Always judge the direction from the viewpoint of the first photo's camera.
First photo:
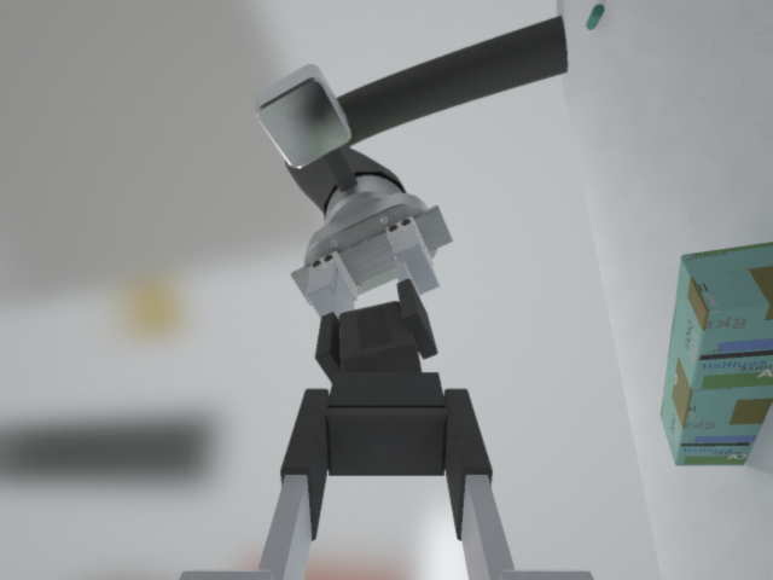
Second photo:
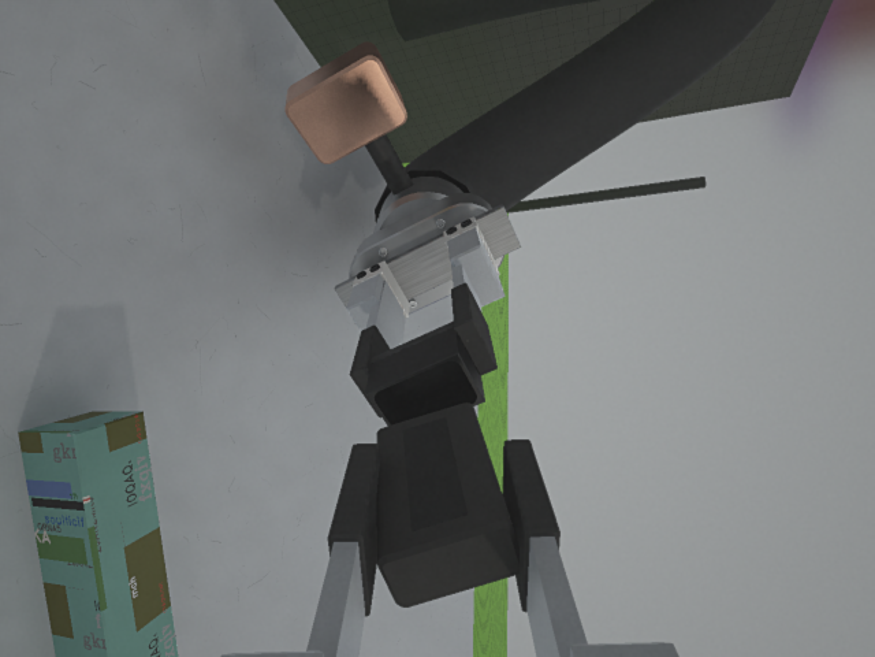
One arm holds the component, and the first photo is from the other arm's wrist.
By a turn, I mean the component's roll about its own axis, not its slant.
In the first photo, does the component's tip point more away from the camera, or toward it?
Toward

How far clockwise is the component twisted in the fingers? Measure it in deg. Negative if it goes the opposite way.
14
